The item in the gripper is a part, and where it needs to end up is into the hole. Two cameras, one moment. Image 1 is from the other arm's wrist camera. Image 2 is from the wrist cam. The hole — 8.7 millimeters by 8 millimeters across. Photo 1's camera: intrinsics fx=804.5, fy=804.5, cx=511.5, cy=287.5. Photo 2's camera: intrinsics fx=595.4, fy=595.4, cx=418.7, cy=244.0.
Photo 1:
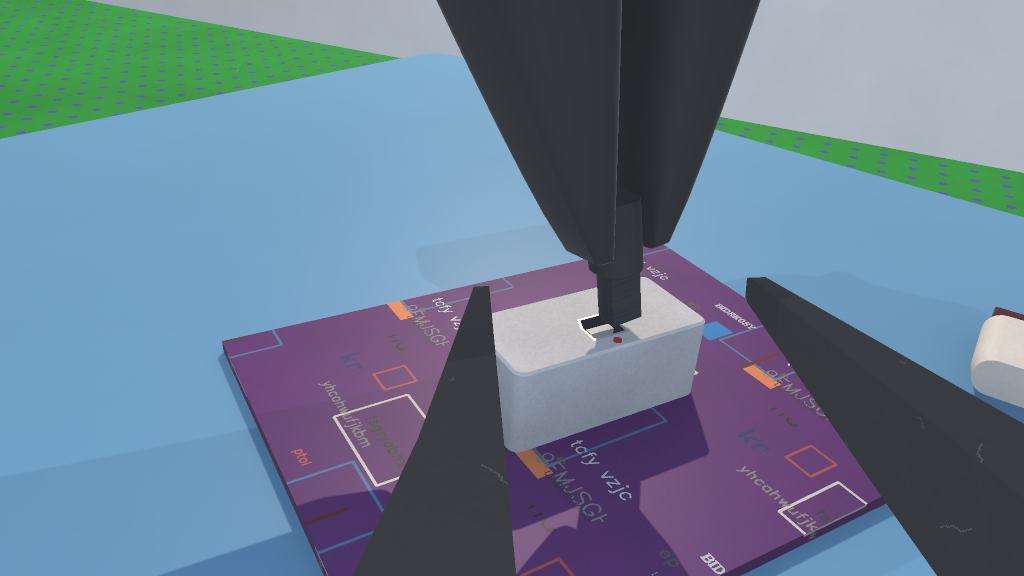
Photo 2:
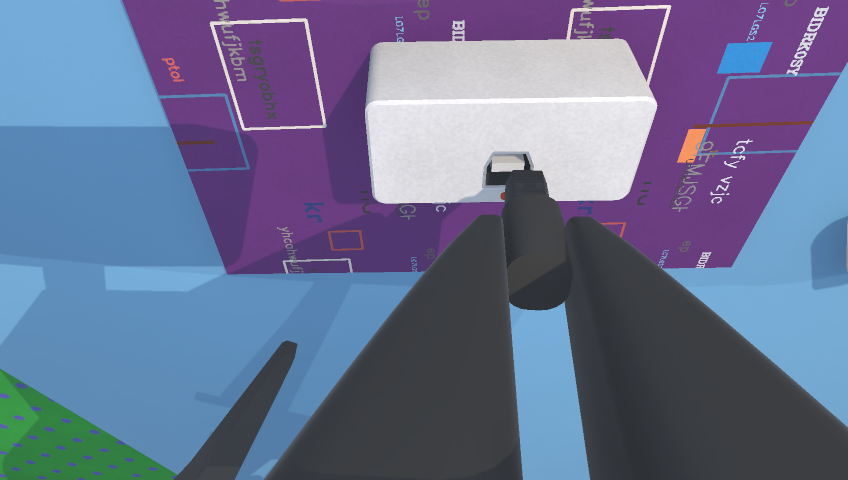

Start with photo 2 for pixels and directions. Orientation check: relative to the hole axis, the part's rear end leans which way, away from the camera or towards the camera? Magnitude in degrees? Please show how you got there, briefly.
If it were straight, the part would be seen about 42° from end-on
It's seen about 32° from end-on
Its rear end leans 42 - 32 = 10° towards the camera, so its tip points away from the camera
=> 10 degrees towards
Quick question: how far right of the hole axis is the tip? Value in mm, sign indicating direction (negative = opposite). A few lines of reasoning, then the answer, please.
Tip at (525, 185), hole at (508, 169)
Gap along the axis ≈ 2.6 mm
Pushed straight in, it lands at (524, 176)
Its miss has a component of 14.2 px right
Scale that way ≈ 5.1 px/mm
Offset = 14.2 / 5.1 = 2.8 mm
=> 2.8
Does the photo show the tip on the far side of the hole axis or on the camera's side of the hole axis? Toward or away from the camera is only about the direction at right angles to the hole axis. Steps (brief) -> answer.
Photo 2: tip at (525, 185), hole at (508, 169)
Photo 1: tip at (617, 317), hole at (600, 326)
Let g be the gap along the axis, d the offset away from photo 2's camera, and s the offset to the right in photo 2
s ≈ 2.8 mm
In photo 2 it looks 3.6 mm out along the axis: 0.65 g + 0.76 d - 0.01 s = 3.6
In photo 1 it looks 2.6 mm out along the axis: 0.85 g - 0.32 d + 0.42 s = 2.6
Solving: g = 2.6 mm, d = 2.5 mm
=> far side
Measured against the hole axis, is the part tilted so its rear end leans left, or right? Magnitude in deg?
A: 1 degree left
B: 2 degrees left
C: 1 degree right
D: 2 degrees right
B
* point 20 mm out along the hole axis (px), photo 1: (610, 249)
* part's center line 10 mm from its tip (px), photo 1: (616, 277)
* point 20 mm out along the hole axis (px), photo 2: (520, 243)
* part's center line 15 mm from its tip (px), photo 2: (531, 230)
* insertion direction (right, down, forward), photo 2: [-0.01, -0.73, 0.68]
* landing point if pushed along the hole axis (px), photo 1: (616, 326)
